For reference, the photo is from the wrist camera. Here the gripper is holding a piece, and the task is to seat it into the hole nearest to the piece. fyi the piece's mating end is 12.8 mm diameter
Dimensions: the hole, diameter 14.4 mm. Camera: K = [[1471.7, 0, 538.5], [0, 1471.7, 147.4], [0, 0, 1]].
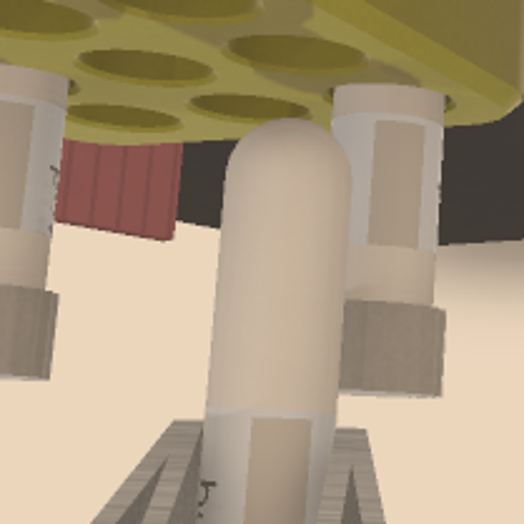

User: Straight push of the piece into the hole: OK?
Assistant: Yes. It's lined up and straight, so slide it straight in.
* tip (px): (293, 120)
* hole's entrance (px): (295, 56)
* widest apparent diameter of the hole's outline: 140 px
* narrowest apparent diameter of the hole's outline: 36 px
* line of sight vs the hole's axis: 75 degrees
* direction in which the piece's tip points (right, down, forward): [0.04, -0.98, 0.21]
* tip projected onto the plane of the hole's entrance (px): (298, 56)
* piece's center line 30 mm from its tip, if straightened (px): (270, 416)
